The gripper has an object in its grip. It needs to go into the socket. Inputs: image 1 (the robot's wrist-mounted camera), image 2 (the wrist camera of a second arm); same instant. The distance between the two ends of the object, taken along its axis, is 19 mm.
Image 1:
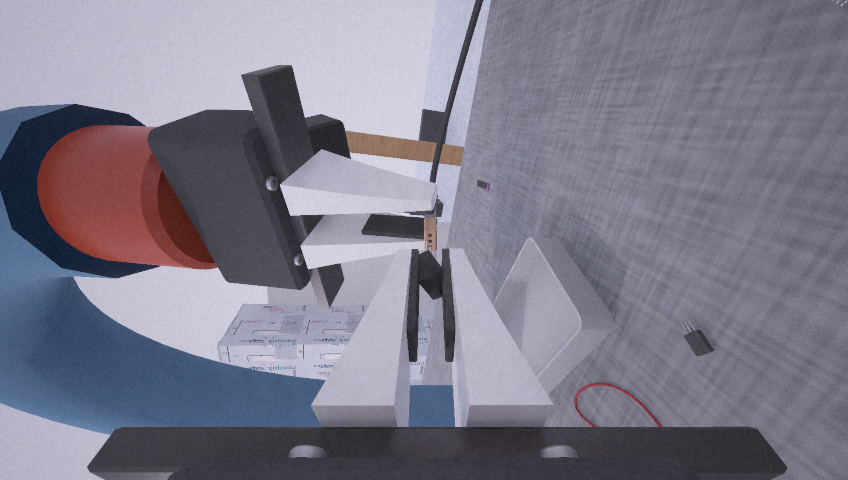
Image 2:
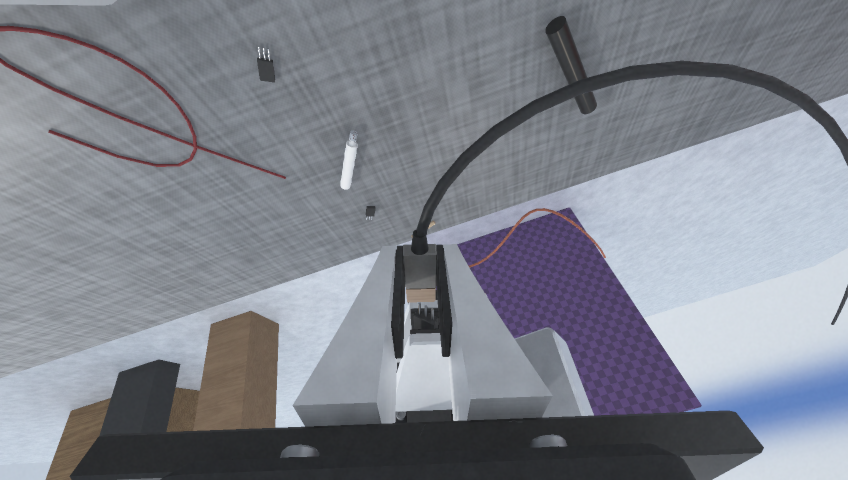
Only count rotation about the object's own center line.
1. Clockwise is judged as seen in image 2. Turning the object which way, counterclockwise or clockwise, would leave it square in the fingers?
counterclockwise

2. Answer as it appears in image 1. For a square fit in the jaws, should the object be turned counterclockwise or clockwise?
clockwise

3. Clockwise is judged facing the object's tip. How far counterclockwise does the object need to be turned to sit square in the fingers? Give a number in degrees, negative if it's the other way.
+30

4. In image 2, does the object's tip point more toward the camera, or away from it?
toward

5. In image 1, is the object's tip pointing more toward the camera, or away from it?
away
